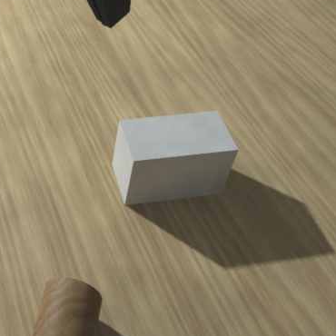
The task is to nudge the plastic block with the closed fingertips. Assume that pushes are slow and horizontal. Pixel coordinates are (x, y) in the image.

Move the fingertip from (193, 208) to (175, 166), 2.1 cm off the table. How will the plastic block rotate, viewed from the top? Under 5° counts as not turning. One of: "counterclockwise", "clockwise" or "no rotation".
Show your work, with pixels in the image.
In the image, it goes mostly up.
The center of mass is at (171, 157).
The push's line passes through the center of mass.
Pushing up, through the center of mass, slides it with almost no turn.
Answer: no rotation
